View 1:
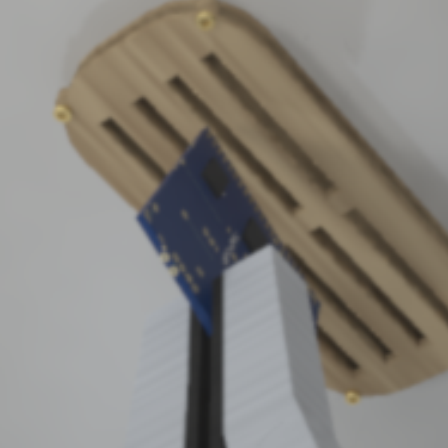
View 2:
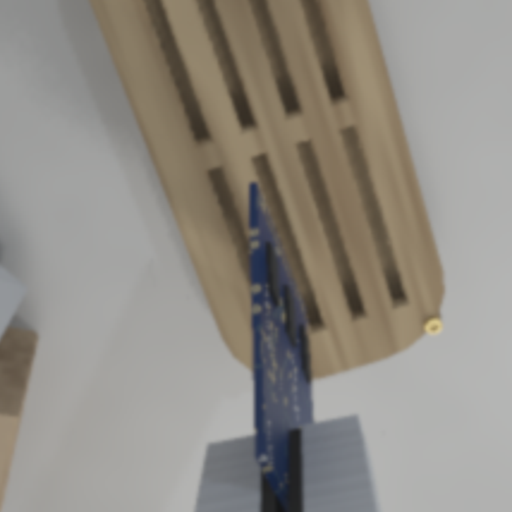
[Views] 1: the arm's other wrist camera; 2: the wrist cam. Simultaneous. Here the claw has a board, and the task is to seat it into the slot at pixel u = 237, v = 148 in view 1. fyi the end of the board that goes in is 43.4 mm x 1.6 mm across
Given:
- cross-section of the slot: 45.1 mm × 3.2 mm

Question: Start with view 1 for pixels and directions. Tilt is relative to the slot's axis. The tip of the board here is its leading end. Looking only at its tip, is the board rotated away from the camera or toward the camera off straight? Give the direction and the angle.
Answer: Away from the camera, 22°
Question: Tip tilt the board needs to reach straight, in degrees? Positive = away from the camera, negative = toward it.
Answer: -22°
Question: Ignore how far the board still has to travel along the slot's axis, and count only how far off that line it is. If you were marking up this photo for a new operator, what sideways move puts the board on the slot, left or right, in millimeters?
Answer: Left, 6.1 mm
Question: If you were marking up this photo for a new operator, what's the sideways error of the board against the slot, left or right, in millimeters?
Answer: Right, 6.1 mm
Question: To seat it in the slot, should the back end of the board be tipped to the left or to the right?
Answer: right
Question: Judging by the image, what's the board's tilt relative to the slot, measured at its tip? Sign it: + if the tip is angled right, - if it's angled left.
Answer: 8°
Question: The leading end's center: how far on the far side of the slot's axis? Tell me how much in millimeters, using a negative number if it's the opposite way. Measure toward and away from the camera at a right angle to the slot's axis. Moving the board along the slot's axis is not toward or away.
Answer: 5.6
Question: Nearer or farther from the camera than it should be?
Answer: farther
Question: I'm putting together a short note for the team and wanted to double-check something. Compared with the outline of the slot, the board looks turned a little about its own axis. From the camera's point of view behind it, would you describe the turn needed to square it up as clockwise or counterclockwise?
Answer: Counterclockwise
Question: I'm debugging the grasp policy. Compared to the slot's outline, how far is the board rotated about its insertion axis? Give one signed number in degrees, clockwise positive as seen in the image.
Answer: 2°
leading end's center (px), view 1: [261, 215]
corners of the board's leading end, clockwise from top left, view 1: [202, 130], [208, 126], [320, 301], [313, 305]
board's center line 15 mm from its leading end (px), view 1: [249, 243]
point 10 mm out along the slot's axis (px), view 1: [234, 179]
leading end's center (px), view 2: [279, 250]
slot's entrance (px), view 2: [289, 246]
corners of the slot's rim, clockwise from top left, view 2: [250, 158], [265, 153], [325, 327], [311, 331]
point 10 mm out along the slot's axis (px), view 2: [293, 271]
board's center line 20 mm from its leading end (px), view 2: [284, 340]
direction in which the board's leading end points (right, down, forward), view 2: [-0.05, -0.69, 0.72]
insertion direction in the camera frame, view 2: [-0.09, -0.35, 0.93]
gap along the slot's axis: 14.2 mm
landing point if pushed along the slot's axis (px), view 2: [274, 215]
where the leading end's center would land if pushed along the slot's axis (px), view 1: [263, 170]
